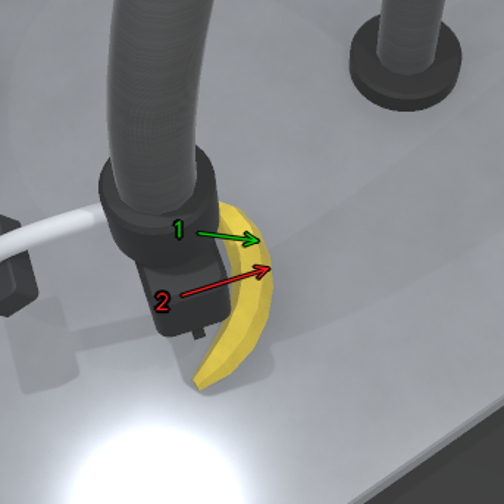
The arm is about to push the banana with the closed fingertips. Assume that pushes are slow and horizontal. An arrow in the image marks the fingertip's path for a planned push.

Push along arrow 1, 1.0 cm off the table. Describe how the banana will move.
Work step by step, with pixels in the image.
The push goes from (198, 233) to (256, 240).
In the image, it goes mostly right.
The center of mass is at (240, 287).
The push's line passes above the center of mass.
Pushing right, above the center of mass, turns it clockwise.
Answer: It slides, and turns clockwise by about 25° (seen from above).
